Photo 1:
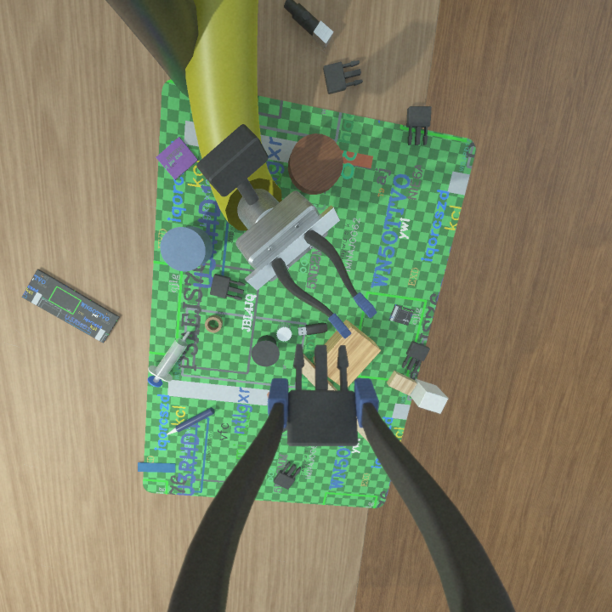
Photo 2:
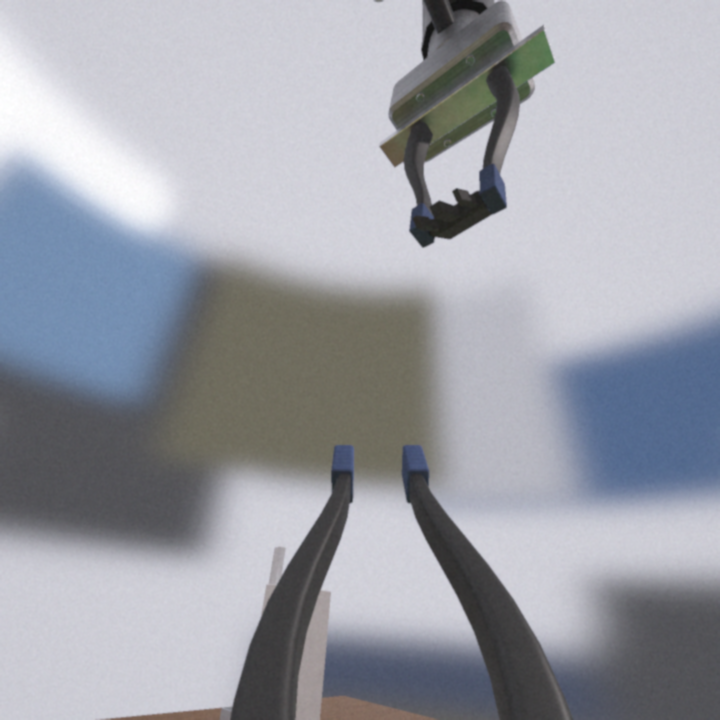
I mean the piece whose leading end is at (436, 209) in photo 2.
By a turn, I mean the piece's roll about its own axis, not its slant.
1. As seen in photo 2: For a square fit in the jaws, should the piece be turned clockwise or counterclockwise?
Clockwise
